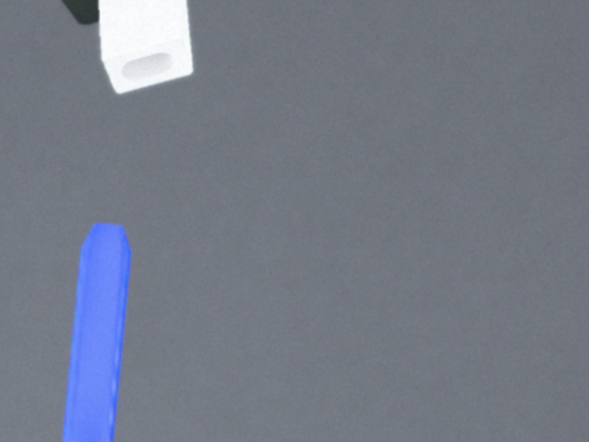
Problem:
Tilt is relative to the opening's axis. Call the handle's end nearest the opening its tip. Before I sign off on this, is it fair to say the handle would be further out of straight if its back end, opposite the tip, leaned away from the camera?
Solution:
Yes
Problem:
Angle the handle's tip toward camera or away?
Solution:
away
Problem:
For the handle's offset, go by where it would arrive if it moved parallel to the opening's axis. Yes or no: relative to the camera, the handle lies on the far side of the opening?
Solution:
Yes
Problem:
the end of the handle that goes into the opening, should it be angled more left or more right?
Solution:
left
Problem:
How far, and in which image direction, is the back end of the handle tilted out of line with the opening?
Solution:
9° to the left
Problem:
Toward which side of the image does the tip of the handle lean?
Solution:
Right
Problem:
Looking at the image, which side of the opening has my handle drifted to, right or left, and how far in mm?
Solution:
Left, 8 mm
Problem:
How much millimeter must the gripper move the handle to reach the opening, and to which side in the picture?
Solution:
8 mm to the right
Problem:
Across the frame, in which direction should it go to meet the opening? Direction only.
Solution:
right
